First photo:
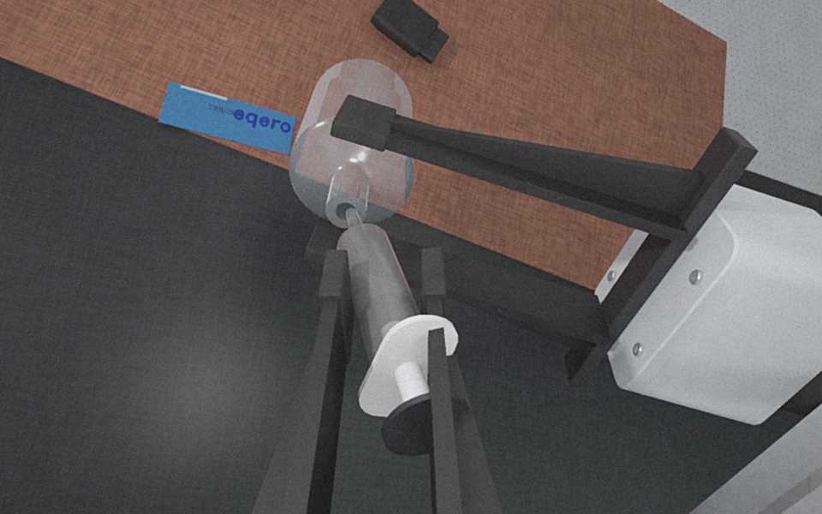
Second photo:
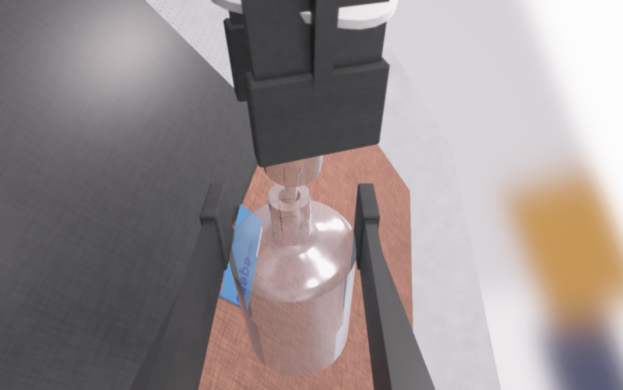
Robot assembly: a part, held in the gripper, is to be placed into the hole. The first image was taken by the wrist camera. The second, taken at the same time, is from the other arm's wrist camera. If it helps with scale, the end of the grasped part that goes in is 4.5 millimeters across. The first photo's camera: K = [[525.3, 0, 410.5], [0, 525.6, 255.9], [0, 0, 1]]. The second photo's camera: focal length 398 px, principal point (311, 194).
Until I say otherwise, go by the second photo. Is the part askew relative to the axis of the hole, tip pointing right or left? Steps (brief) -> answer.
Tip at (290, 197)
10 mm back along its center line: (291, 179)
If it were straight, that would be at (288, 173)
The difference has a component of 2.1 px right
At about 3.57 px/mm, that's 2.1 / 3.57 = 0.6 mm
Its back end leans asin(0.6 / 10) = 3° that way, so its tip points left
Answer: left

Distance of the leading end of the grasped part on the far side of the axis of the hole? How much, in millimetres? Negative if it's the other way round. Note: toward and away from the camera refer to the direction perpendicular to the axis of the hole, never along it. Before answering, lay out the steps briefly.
The second photo: tip at (290, 197), hole at (289, 195)
The first photo: tip at (351, 212), hole at (345, 211)
Let g be the gap along the axis, d the offset away from the second photo's camera, and s the offset to the right in the second photo
s ≈ 0.3 mm
In the second photo it looks -0.8 mm out along the axis: 0.71 g + 0.7 d = -0.8
In the first photo it looks 1.7 mm across the axis (right is positive): -1.0 d - 0.01 s = 1.7
Solving: g = 0.6 mm, d = -1.7 mm
Answer: -1.7

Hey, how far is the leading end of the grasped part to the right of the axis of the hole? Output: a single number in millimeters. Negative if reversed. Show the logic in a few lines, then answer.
Tip at (290, 197), hole at (289, 195)
Gap along the axis ≈ 0.6 mm
Pushed straight in, it lands at (290, 199)
Its miss has a component of 1.1 px right
Scale that way ≈ 3.31 px/mm
Offset = 1.1 / 3.31 = 0.3 mm
Answer: 0.3

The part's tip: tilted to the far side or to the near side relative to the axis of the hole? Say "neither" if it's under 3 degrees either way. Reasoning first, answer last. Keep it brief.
If it were straight, the part would be seen about 45° from end-on
It's seen about 30° from end-on
Its back end leans 45 - 30 = 15° to the near side, so its tip points to the far side
Answer: far side
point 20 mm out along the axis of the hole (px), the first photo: (339, 249)
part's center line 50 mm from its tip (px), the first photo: (388, 318)
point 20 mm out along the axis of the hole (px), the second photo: (285, 142)
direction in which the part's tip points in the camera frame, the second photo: [-0.07, 0.51, 0.86]
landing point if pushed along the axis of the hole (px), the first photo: (351, 211)

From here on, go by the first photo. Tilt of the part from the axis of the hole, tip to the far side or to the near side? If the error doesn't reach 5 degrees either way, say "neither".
neither

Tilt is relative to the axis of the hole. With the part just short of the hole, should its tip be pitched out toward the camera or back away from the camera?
Out toward the camera
